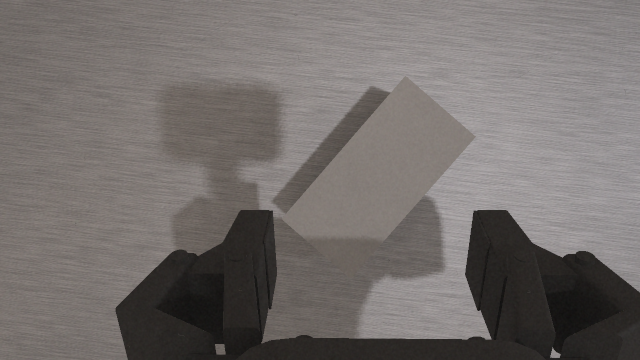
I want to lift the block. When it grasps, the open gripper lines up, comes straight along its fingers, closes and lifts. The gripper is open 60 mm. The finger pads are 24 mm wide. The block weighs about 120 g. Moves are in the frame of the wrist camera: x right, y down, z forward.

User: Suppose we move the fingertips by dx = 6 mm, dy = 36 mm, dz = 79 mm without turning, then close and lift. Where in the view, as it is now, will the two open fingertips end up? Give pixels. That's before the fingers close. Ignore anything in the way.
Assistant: [302, 300] and [433, 301]

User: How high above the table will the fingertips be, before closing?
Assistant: 10 mm

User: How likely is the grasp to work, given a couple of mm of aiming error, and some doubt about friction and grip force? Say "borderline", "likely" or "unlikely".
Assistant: unlikely

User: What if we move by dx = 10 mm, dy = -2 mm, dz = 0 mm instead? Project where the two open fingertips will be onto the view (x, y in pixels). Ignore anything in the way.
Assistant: [306, 235] and [500, 235]

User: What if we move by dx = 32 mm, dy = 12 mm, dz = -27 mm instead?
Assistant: [389, 302] and [624, 304]
